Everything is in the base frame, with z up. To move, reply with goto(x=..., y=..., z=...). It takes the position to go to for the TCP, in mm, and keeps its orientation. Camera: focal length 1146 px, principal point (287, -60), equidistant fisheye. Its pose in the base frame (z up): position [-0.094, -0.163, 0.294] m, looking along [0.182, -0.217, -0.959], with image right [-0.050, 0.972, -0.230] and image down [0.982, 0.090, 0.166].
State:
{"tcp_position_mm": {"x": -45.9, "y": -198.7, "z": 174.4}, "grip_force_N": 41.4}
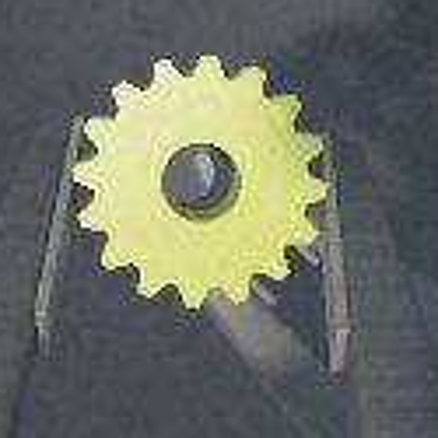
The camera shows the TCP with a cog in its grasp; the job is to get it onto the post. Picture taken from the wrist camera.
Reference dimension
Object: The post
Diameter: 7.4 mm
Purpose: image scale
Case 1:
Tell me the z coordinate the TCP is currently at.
174.4 mm

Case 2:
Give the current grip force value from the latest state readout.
41.4 N

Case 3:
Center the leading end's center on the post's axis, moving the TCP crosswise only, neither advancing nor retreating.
goto(x=-46.0, y=-200.4, z=174.9)
